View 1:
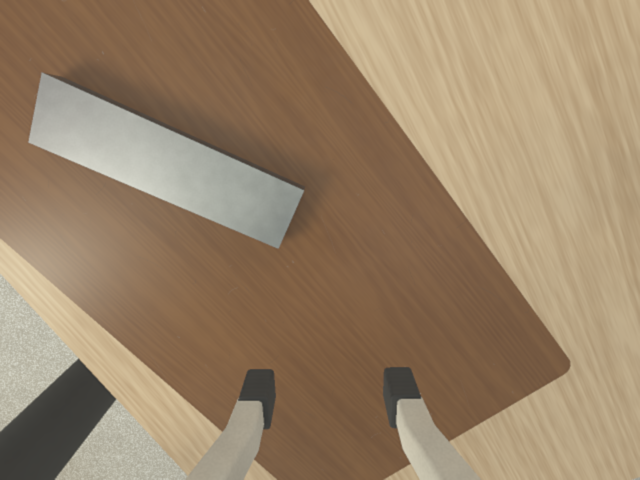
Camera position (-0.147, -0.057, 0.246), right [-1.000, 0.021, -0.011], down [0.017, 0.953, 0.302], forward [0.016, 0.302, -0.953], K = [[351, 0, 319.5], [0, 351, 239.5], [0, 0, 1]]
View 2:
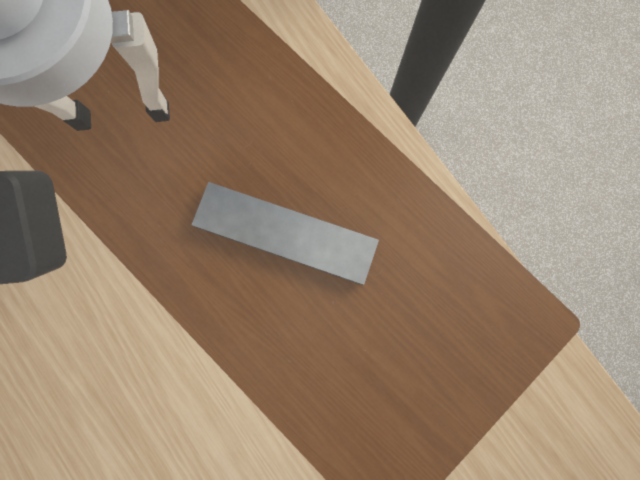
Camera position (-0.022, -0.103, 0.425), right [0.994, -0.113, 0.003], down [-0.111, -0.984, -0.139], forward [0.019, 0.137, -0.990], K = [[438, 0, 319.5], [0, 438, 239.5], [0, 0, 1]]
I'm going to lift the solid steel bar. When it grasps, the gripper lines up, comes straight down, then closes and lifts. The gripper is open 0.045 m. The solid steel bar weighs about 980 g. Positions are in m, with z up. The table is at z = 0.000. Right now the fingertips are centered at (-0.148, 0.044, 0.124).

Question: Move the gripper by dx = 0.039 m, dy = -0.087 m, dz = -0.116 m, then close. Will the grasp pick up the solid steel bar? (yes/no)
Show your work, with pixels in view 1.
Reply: Open fingertips: (231, 153) and (300, 151)
Their height above the table: 0.009 m
Way in: a finger hits the solid steel bar at (211, 148).
Answer: no

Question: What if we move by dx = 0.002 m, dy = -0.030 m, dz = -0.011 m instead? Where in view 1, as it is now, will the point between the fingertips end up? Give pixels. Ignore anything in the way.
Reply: (322, 305)

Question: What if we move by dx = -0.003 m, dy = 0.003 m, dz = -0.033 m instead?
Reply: (333, 343)

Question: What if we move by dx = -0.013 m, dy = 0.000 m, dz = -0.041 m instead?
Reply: (351, 329)

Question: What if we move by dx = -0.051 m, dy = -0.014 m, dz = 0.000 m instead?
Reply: (456, 352)

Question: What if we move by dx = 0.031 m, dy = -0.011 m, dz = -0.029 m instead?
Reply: (263, 323)

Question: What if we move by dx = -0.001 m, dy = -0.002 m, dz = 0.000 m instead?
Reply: (332, 379)

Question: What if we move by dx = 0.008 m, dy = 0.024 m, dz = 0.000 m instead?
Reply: (311, 428)

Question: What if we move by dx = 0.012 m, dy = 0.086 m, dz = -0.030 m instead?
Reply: (308, 471)
